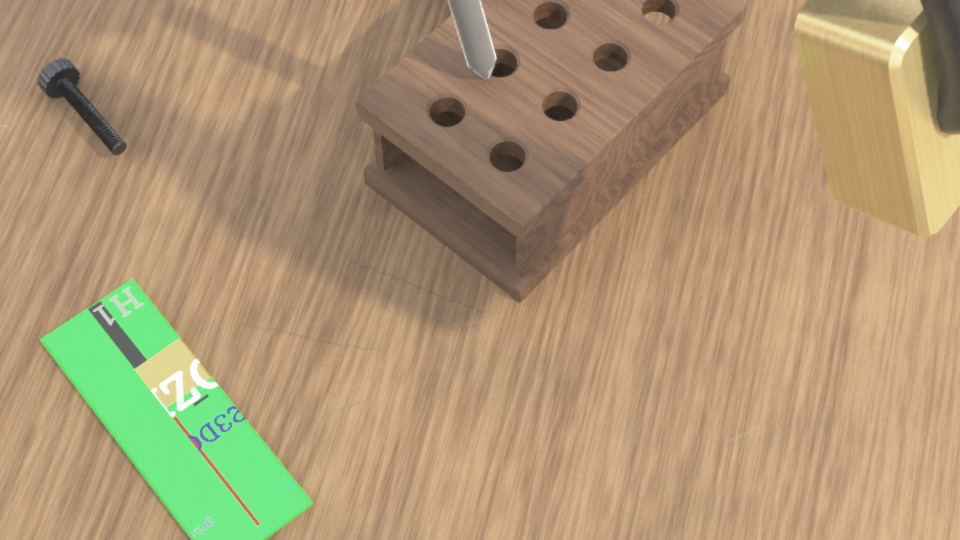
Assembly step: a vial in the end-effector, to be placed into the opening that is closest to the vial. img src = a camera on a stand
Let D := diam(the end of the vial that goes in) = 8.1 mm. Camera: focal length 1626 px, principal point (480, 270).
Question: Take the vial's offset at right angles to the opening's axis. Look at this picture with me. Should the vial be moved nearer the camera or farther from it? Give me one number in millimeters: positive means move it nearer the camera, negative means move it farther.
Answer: -5 mm
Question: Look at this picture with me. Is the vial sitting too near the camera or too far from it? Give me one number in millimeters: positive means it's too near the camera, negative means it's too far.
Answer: +5 mm
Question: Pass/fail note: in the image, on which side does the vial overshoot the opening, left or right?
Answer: Left
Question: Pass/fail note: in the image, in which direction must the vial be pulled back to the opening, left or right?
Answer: Right
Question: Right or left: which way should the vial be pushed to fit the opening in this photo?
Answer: It should be pushed to the right.
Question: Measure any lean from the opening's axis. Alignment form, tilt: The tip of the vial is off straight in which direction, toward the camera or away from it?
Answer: The tip is off straight by 2.4° toward the camera.
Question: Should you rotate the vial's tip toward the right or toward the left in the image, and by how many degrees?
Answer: Toward the left, 10.6°
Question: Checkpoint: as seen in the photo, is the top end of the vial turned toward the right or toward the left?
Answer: left
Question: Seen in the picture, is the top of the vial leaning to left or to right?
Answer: left
